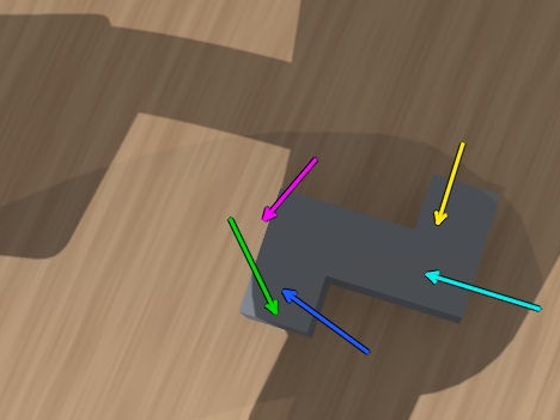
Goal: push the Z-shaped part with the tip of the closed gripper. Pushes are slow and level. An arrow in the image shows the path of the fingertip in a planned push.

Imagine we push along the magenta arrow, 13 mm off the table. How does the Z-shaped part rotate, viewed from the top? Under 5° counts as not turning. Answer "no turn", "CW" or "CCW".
CCW
